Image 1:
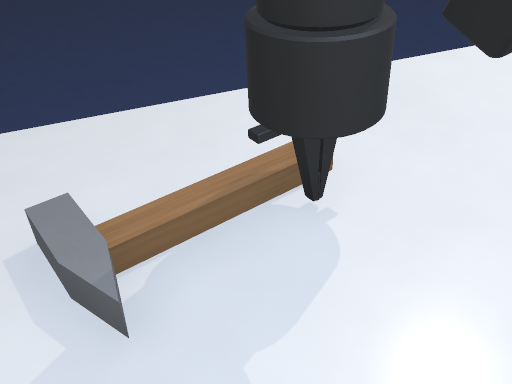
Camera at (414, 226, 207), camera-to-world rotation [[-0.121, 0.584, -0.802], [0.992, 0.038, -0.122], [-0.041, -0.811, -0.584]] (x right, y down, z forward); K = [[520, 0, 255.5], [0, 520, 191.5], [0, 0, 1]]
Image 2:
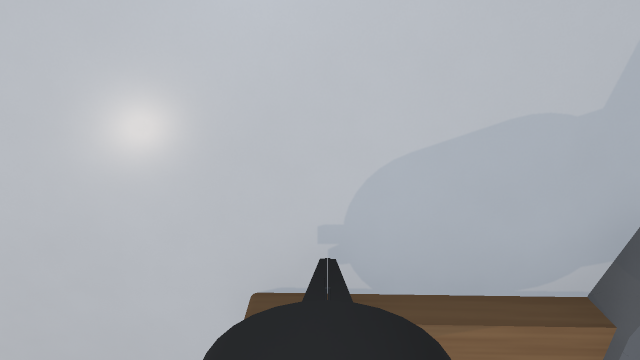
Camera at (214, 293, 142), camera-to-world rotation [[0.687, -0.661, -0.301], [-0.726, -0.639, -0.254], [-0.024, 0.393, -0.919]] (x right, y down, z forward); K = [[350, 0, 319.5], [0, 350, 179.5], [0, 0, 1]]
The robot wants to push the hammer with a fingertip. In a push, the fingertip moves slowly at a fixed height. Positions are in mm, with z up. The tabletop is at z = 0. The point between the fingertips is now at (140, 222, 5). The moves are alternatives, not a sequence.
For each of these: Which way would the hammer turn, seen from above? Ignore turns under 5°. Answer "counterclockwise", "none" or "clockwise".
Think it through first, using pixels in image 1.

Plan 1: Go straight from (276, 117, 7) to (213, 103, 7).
Center of mass: (94, 246)
Path: (75, 360) to (96, 263)
Looking along the push, its line passes 1 mm right of the center of mass.
The fingertip meets that side 43° from head-on, so it slides along it, and the force ends up right of the center of mass.
That turns it counterclockwise.
Answer: counterclockwise

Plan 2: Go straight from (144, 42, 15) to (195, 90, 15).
Center of mass: (94, 246)
Path: (45, 178) to (84, 229)
Looking along the push, its line passes 1 mm left of the center of mass.
That leaves almost no lever to turn it.
Answer: none
